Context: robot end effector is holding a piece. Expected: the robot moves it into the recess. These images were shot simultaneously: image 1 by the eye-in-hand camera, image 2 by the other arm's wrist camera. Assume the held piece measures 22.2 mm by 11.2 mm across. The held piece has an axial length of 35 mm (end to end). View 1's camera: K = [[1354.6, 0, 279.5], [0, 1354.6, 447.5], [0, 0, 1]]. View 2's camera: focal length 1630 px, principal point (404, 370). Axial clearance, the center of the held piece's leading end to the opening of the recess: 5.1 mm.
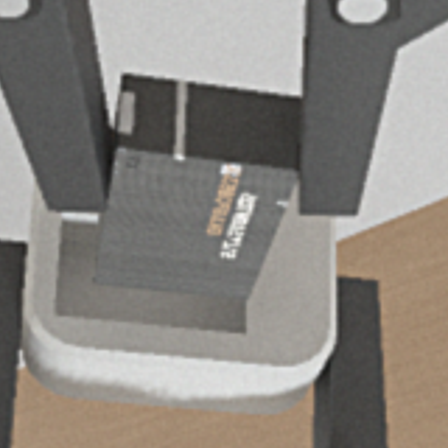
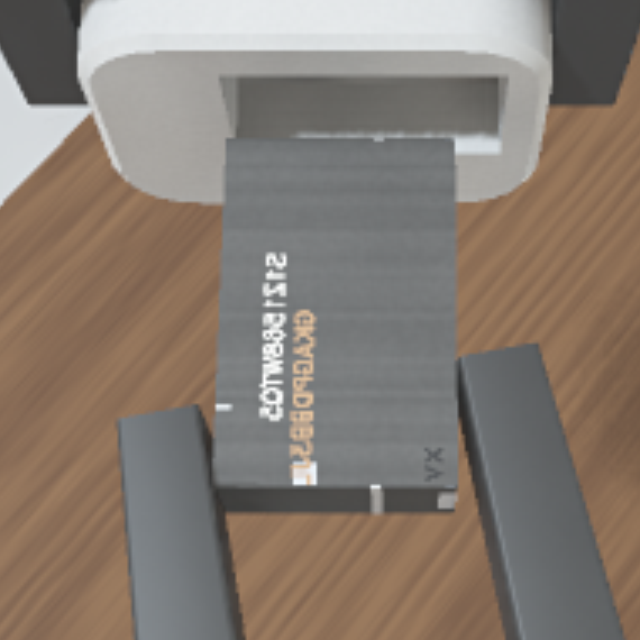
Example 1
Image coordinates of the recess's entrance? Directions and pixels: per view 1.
(153, 272)

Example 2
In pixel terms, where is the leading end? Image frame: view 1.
(173, 258)

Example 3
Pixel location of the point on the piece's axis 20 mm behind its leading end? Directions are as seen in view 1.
(193, 185)

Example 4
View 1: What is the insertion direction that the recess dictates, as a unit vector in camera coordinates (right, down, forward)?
[-0.20, 0.34, 0.92]

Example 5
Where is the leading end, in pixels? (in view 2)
(342, 161)

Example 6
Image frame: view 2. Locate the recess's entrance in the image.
(365, 116)

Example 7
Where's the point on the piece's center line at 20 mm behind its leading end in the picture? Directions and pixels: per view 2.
(339, 351)

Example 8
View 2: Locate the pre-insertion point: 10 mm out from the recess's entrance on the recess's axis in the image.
(365, 207)

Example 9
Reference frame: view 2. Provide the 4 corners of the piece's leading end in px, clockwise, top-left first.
(225, 136), (455, 137), (452, 185), (237, 184)

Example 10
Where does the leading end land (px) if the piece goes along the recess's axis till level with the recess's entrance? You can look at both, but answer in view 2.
(343, 115)

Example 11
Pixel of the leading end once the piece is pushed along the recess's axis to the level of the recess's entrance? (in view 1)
(168, 274)
